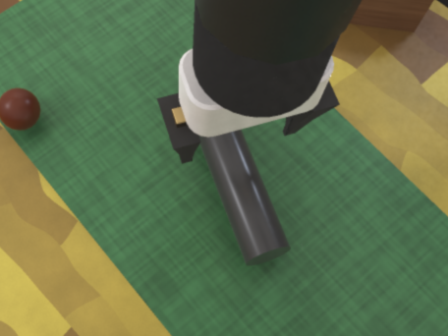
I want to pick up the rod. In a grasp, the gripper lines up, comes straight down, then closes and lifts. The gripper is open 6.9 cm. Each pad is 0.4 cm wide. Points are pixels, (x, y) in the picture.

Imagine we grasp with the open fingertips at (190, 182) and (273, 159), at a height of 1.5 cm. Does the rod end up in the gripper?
Yes
